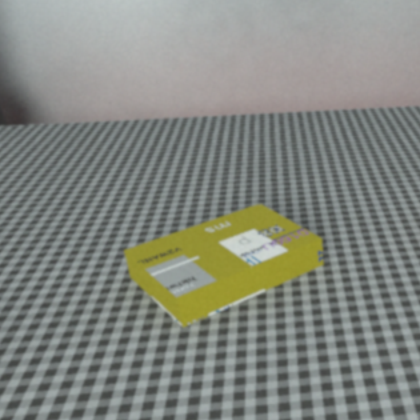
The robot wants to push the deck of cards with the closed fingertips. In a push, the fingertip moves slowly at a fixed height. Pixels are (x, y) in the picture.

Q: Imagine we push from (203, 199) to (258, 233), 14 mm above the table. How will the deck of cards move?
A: It slides, and turns clockwise by about 25° (seen from above).
